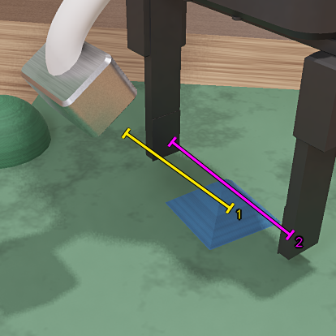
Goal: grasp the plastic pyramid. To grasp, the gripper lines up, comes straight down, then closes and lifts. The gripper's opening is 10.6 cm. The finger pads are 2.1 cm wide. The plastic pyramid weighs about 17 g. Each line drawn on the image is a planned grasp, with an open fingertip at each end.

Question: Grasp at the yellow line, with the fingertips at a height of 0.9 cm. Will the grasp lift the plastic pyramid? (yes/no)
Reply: no
